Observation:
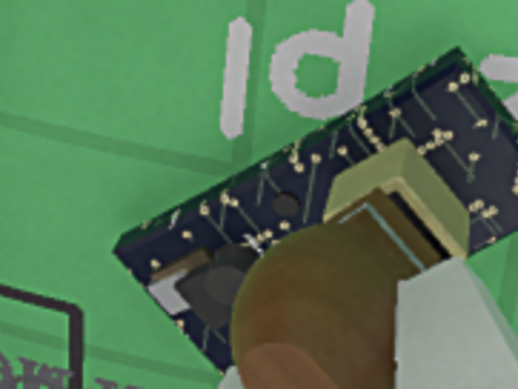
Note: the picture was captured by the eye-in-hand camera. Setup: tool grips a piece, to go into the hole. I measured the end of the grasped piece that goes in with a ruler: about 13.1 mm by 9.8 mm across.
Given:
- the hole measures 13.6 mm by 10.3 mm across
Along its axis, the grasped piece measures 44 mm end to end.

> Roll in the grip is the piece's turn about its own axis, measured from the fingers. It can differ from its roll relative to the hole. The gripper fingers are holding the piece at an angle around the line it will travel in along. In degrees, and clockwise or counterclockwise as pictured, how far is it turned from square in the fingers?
5 degrees, counterclockwise

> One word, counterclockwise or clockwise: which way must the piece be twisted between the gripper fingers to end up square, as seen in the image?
clockwise

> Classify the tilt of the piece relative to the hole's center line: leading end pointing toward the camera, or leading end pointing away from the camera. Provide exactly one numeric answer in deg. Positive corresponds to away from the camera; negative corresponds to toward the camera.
8

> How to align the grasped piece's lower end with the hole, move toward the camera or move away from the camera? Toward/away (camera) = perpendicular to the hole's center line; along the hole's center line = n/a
away

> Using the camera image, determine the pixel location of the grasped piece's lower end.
[382, 238]

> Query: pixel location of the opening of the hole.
[394, 240]

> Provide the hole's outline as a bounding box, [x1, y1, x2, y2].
[335, 189, 454, 289]

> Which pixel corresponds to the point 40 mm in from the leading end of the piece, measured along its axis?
[304, 372]

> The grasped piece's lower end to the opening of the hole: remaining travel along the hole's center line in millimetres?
2.6 mm

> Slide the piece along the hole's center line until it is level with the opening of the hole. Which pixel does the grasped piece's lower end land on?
[384, 229]
